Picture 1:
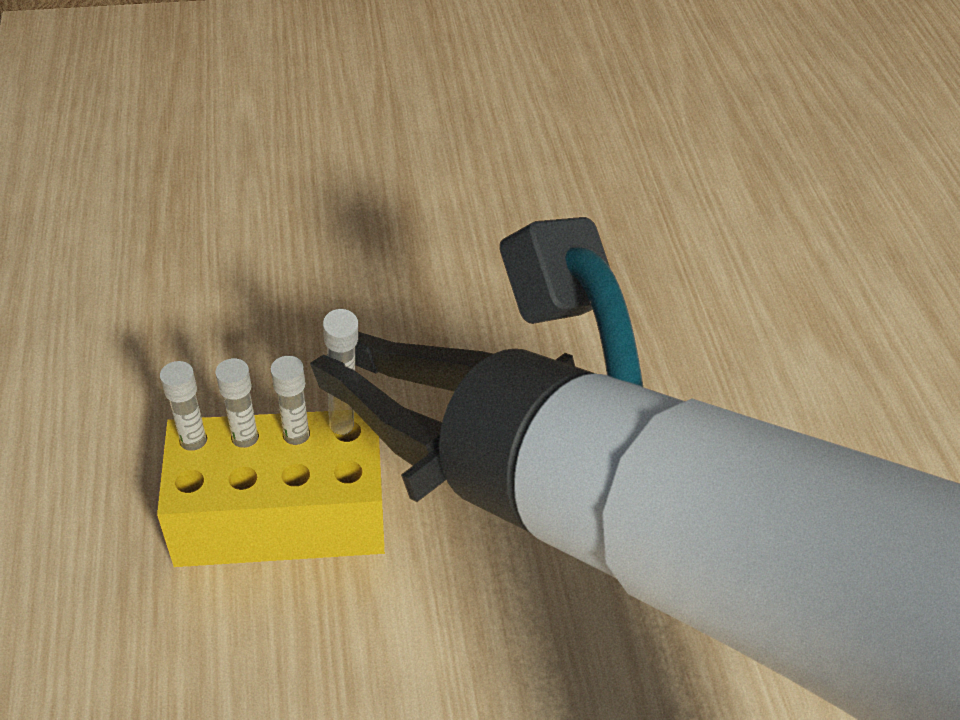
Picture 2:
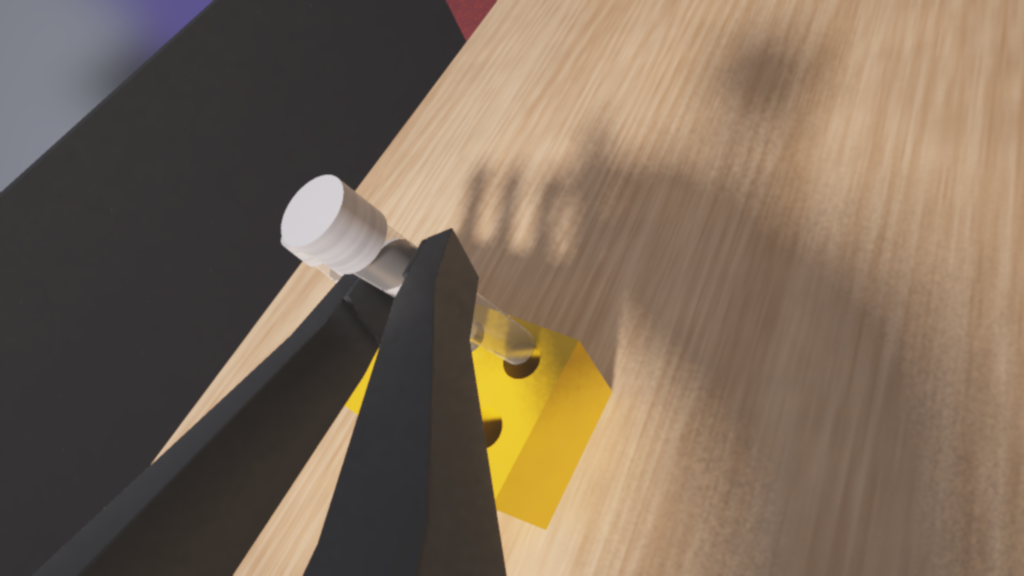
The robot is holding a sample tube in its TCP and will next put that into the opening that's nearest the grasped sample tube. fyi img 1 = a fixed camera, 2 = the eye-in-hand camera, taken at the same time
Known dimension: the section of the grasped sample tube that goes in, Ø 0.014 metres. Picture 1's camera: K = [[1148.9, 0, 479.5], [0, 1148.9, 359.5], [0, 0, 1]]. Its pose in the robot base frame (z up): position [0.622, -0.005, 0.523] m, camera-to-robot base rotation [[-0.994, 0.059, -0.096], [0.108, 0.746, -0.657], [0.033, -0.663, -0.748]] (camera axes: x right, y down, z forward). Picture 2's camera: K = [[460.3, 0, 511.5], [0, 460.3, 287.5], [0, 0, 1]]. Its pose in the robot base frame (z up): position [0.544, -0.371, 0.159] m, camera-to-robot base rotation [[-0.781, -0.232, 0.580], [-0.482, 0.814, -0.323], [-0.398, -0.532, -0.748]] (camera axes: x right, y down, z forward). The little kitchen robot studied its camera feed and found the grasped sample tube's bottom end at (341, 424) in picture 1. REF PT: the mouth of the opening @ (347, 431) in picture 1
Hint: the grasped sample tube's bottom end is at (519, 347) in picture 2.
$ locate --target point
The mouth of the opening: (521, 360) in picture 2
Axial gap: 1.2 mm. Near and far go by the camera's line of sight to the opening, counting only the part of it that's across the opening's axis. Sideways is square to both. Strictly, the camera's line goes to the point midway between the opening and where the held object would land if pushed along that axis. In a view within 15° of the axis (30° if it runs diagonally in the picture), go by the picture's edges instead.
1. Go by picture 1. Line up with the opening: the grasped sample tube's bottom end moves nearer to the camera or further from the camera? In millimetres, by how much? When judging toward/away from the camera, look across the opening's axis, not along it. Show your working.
Picture 1: bottom at (341, 424), opening at (347, 431)
Picture 2: bottom at (519, 347), opening at (521, 360)
Let g be the gap along the axis, d the offset away from picture 1's camera, and s the offset to the right in picture 1
s ≈ -2.8 mm
In picture 1 it looks 4.1 mm out along the axis: 0.62 g + 0.79 d = 4.1
In picture 2 it looks 2.7 mm across the axis (right is positive): 0.92 d + 0.4 s = 2.7
Solving: g = 1.3 mm, d = 4.2 mm
Answer: nearer, 4.2 mm
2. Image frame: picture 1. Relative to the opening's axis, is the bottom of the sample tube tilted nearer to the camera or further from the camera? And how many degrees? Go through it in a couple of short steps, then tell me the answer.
Bottom at (341, 424)
50 mm back along its center line: (341, 377)
If it were straight, that would be at (336, 365)
The difference has a component of 11.6 px nearer to the camera
At about 1.43 px/mm, that's 11.6 / 1.43 = 8.1 mm
Its top leans asin(8.1 / 50) = 9° that way, so its bottom points further from the camera
Answer: further, 9 deg
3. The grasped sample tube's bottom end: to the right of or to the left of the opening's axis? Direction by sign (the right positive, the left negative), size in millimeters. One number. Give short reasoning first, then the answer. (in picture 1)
Bottom at (341, 424), opening at (347, 431)
Gap along the axis ≈ 1.2 mm
Pushed straight in, it lands at (341, 425)
Its miss has a component of 5.1 px to the left
Scale that way ≈ 1.79 px/mm
Offset = 5.1 / 1.79 = 2.8 mm
Answer: -2.8
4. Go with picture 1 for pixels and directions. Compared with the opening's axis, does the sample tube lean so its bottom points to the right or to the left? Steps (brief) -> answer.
Bottom at (341, 424)
50 mm back along its center line: (341, 377)
If it were straight, that would be at (336, 365)
The difference has a component of 3.9 px to the right
At about 1.91 px/mm, that's 3.9 / 1.91 = 2.0 mm
Its top leans asin(2.0 / 50) = 2° that way, so its bottom points to the left
Answer: left
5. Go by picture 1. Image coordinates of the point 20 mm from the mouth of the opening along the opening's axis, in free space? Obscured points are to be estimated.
(345, 408)
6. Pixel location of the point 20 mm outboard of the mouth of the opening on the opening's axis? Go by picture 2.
(499, 336)
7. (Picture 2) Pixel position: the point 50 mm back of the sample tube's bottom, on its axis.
(447, 300)
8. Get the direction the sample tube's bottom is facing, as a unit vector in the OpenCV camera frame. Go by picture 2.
[0.43, 0.38, 0.82]
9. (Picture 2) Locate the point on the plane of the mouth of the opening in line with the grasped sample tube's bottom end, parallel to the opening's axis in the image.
(520, 348)
